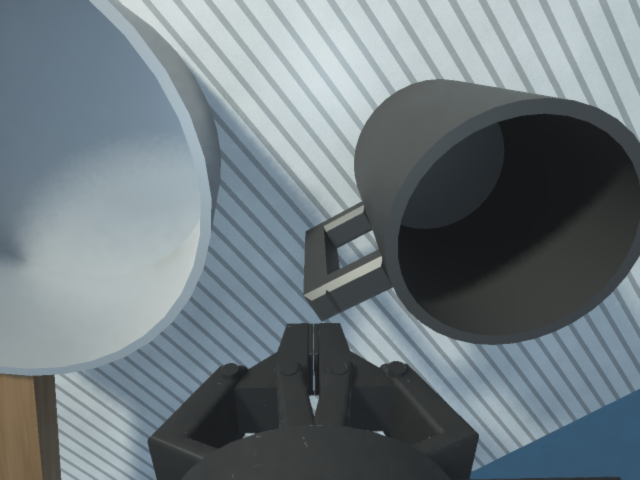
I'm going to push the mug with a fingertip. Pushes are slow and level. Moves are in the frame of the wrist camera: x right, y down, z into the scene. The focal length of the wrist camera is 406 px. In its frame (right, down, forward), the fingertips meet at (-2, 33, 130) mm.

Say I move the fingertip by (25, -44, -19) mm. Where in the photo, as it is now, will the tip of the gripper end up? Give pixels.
(402, 201)

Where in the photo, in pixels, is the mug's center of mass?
(441, 193)

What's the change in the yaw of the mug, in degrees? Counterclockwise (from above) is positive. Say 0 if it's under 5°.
-31

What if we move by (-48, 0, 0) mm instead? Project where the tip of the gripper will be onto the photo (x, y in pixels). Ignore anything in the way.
(164, 343)

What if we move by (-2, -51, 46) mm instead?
(310, 199)

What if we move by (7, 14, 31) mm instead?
(332, 360)

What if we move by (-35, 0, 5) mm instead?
(208, 340)

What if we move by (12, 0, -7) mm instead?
(353, 349)

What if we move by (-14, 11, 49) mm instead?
(284, 341)

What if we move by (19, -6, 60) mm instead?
(356, 298)

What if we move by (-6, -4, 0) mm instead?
(295, 332)
